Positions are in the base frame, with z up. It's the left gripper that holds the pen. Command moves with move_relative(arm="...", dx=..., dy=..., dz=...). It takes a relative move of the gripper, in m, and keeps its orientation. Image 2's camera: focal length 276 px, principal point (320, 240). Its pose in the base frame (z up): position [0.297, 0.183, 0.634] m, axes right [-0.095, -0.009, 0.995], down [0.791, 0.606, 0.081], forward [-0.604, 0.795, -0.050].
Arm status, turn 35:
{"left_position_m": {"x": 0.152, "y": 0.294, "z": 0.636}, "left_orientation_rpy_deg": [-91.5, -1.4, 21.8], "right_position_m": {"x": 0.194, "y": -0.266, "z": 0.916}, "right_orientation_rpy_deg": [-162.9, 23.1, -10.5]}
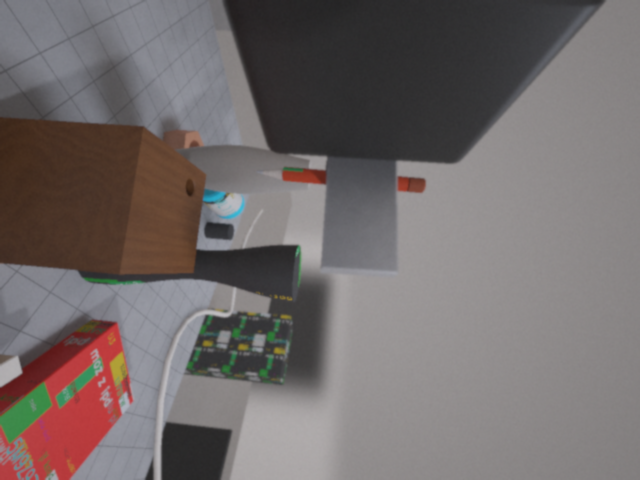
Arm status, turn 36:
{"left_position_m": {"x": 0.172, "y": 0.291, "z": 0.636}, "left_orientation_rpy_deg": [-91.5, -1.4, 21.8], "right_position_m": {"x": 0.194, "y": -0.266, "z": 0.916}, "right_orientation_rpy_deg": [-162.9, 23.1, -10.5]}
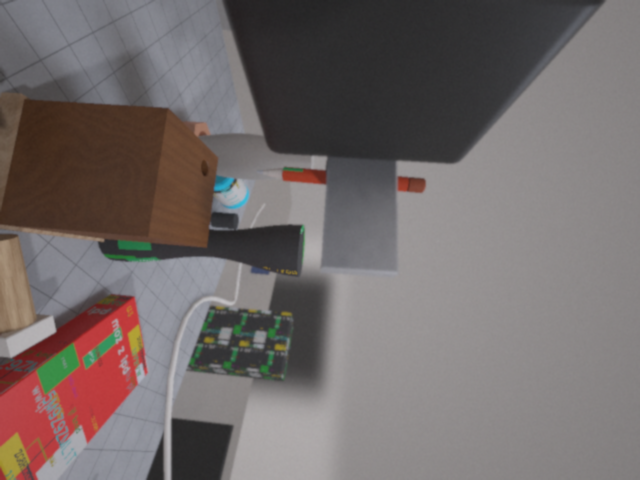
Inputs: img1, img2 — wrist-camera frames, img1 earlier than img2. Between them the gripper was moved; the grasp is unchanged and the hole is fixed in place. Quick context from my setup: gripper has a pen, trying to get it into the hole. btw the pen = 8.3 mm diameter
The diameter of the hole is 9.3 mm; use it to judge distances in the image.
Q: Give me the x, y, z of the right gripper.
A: {"x": 0.194, "y": -0.266, "z": 0.916}
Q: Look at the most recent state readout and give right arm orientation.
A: [-162.9, 23.1, -10.5]
